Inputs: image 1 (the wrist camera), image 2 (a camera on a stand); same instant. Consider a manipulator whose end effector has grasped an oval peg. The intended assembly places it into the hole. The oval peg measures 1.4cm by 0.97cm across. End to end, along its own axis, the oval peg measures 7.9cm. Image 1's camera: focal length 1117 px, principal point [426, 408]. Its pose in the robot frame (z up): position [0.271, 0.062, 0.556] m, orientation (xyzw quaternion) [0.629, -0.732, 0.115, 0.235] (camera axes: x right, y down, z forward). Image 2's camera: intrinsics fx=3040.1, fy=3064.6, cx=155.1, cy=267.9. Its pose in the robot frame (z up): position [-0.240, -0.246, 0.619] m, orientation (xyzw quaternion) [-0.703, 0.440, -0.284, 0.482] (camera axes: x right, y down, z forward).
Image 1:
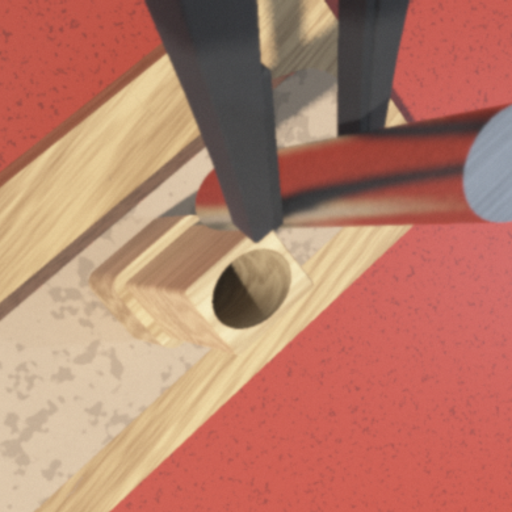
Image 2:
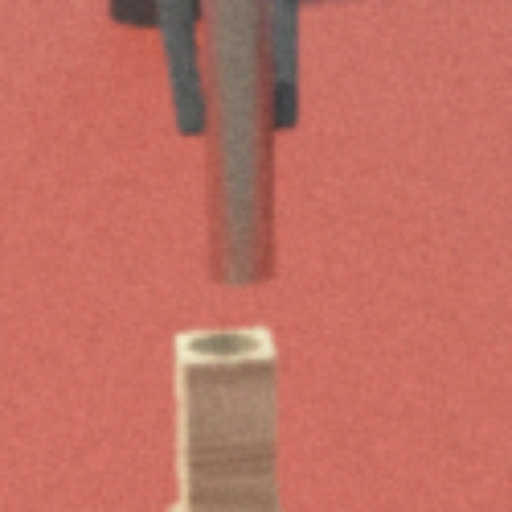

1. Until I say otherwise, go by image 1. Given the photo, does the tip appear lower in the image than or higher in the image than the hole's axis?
Higher
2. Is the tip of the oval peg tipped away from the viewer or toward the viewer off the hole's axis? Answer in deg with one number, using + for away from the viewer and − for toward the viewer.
0
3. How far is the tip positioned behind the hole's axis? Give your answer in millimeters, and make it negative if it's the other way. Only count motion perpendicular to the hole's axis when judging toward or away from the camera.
-5.6
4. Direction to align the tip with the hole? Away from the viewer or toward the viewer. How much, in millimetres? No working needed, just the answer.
Away, 5.6 mm
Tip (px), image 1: [233, 192]
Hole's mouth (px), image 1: [252, 288]
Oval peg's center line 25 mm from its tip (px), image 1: [296, 185]
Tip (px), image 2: [241, 277]
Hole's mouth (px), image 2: [225, 344]
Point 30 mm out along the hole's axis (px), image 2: [222, 201]
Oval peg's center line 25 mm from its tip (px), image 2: [239, 159]
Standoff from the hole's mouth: 7.8 mm
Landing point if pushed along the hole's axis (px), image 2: [242, 312]
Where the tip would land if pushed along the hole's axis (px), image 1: [217, 194]
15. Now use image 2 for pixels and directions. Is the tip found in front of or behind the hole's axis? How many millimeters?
Behind, 15.9 mm
